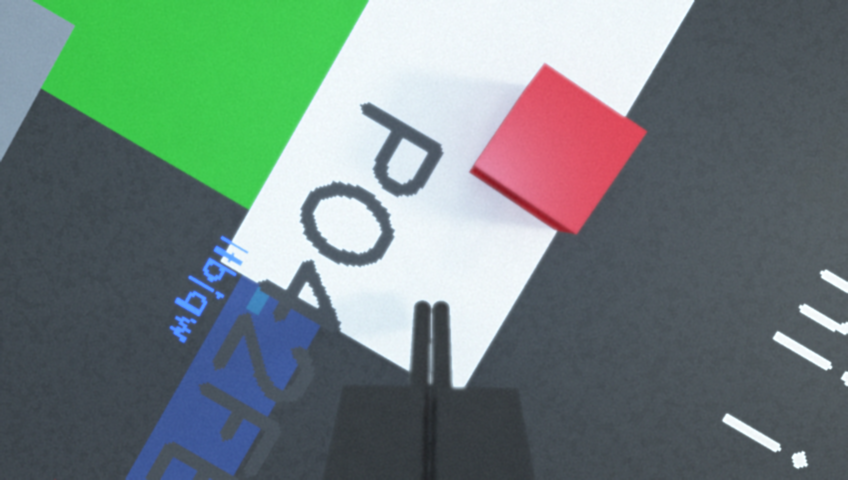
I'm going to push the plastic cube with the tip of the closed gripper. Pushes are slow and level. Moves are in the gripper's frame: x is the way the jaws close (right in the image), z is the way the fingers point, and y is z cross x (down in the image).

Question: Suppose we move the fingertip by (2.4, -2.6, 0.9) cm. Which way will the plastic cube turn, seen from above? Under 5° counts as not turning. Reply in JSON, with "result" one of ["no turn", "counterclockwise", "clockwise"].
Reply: {"result": "counterclockwise"}
